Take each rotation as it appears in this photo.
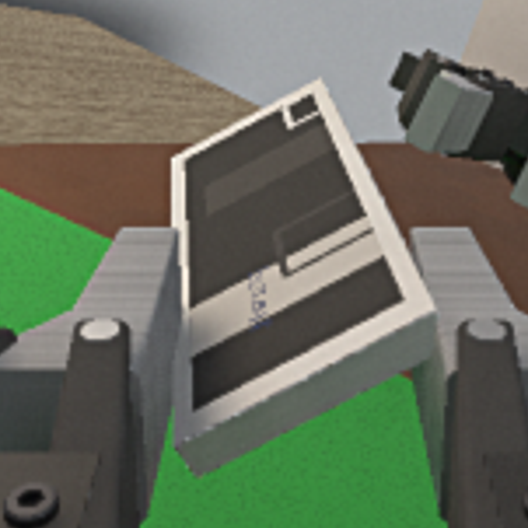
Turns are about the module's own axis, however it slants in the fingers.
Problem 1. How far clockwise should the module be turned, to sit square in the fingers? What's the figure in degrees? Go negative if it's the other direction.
27
